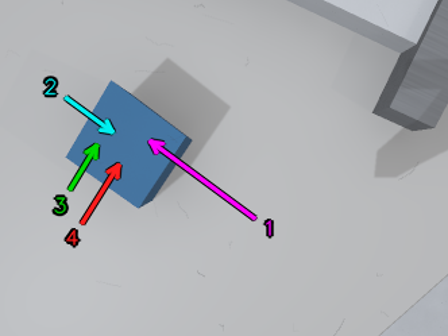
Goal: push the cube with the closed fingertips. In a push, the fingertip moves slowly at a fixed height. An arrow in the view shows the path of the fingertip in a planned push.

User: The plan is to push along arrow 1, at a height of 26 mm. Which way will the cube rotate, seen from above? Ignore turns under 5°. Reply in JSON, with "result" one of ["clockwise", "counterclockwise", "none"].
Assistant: {"result": "counterclockwise"}
